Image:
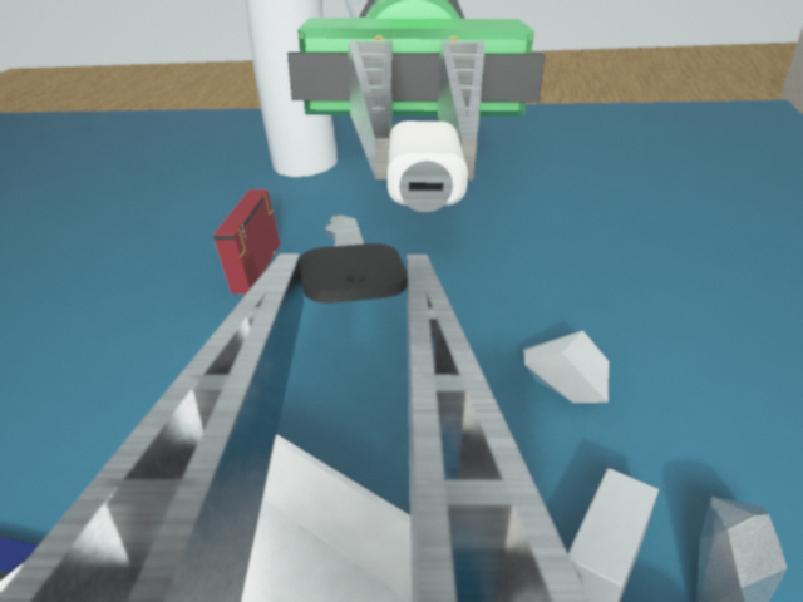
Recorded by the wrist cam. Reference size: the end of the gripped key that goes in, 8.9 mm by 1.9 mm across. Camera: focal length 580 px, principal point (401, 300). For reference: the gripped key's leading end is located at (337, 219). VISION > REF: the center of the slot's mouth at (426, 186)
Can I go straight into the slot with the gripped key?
Not yet. Tilt the gripped key's back end 11° to the left and 4° away from the viewer, pivoting on its tip. Move the gripped key 2.35 cm to the right and 0.99 cm toward the viewer. Then push it straight in.
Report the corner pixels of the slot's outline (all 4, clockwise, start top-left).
(408, 182), (443, 182), (443, 191), (408, 191)
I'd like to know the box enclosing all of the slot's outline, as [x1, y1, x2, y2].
[408, 182, 443, 191]
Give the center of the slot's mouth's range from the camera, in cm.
16.0 cm
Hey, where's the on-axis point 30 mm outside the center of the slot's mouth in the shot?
(431, 236)
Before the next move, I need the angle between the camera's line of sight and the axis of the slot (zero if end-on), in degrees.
22
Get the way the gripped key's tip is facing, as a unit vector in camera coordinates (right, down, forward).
[-0.20, -0.48, 0.86]
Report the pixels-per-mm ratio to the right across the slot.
3.7
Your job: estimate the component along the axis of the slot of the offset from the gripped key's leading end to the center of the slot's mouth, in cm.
0.34
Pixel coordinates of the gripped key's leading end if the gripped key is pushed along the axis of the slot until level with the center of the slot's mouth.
(338, 214)
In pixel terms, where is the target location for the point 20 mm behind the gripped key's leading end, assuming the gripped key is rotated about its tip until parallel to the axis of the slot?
(330, 254)
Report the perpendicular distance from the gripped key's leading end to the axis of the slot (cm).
2.55
